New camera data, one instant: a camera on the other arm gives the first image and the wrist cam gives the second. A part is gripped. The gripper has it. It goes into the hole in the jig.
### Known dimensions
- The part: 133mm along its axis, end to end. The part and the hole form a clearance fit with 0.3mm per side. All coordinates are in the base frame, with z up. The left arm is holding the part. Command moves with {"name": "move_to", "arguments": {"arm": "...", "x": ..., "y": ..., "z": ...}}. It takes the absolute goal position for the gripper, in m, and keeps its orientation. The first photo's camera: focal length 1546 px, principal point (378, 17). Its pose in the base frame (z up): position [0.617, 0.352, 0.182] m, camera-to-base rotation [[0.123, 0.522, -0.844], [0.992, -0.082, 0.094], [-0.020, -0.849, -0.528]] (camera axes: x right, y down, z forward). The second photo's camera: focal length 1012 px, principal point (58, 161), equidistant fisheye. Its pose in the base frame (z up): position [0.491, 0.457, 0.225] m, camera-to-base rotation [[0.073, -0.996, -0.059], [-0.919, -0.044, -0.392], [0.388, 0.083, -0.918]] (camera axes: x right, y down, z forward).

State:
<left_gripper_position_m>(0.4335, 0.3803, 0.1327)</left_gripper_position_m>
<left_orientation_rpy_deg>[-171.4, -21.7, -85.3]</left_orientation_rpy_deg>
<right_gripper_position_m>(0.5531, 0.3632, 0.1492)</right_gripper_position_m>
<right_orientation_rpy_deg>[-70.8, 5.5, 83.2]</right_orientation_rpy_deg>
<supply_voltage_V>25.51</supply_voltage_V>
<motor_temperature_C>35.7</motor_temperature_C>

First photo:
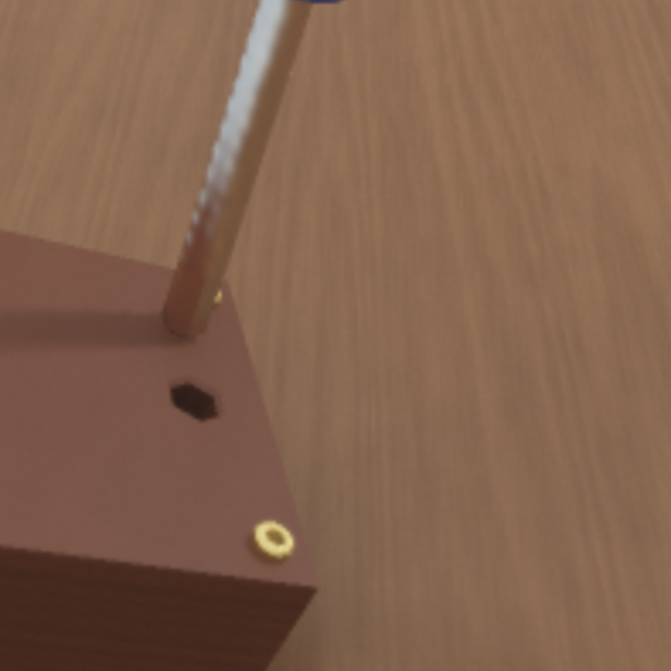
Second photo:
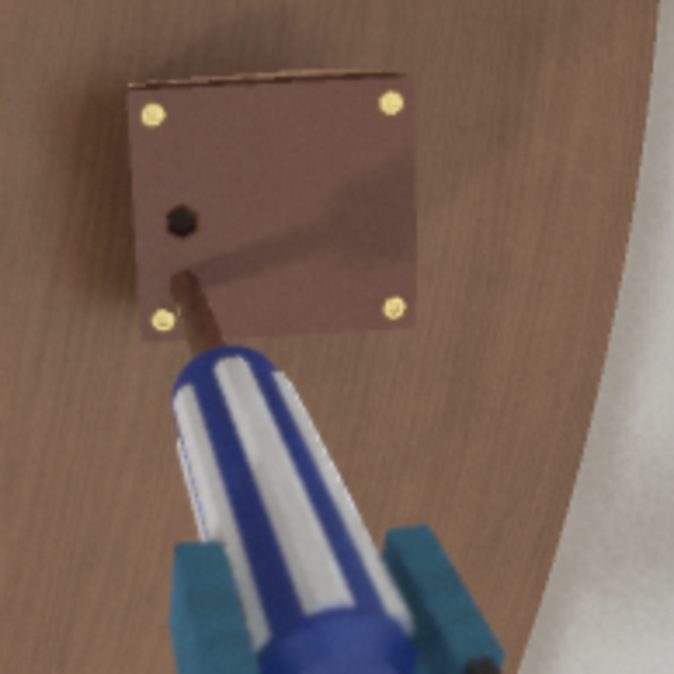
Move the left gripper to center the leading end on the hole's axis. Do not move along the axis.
{"name": "move_to", "arguments": {"arm": "left", "x": 0.4473, "y": 0.3821, "z": 0.1328}}
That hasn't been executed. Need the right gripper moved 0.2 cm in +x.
{"name": "move_to", "arguments": {"arm": "right", "x": 0.5551, "y": 0.3632, "z": 0.1492}}
